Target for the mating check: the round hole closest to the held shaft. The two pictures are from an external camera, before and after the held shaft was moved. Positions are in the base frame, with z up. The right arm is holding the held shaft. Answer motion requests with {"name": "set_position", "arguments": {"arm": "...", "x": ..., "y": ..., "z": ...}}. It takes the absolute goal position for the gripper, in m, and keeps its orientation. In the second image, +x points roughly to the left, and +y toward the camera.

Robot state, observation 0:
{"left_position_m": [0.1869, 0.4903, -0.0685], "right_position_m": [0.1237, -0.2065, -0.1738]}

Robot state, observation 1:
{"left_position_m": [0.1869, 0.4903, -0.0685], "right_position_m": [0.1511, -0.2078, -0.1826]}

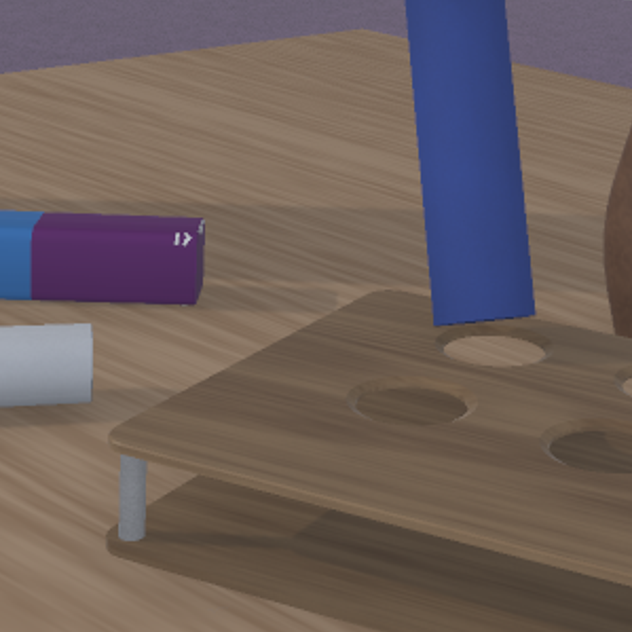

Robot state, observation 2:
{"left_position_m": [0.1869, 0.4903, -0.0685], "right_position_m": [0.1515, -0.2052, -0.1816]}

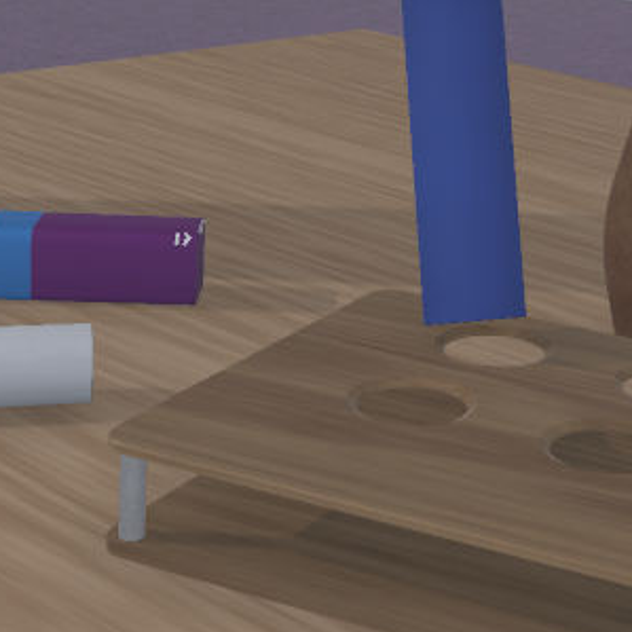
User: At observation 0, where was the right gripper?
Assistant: [0.1237, -0.2065, -0.1738]
